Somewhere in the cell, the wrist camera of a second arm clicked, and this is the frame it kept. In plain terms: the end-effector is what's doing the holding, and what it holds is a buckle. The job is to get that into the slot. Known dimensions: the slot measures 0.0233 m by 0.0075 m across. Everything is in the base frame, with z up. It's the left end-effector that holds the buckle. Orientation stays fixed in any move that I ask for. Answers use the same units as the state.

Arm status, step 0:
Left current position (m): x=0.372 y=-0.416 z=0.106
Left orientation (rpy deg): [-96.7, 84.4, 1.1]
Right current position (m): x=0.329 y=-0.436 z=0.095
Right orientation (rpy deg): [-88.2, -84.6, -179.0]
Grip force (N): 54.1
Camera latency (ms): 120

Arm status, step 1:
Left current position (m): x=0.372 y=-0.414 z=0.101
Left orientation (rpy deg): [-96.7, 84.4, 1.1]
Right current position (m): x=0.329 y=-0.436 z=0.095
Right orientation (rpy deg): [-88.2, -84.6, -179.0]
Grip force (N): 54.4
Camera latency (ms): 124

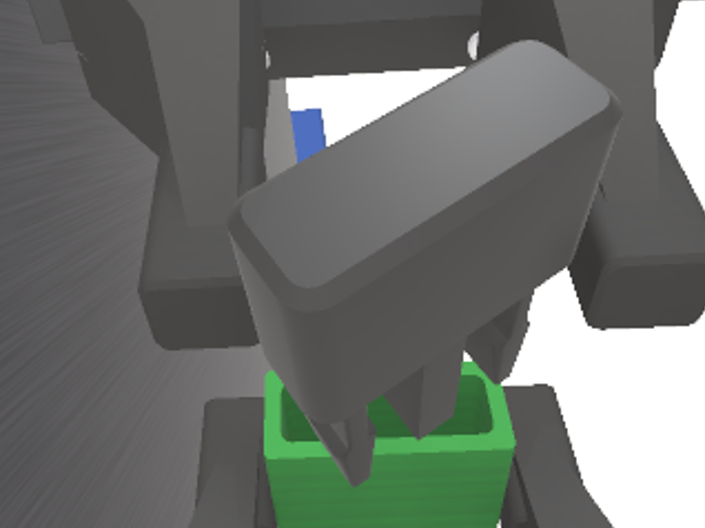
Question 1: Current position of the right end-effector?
x=0.329 y=-0.436 z=0.095
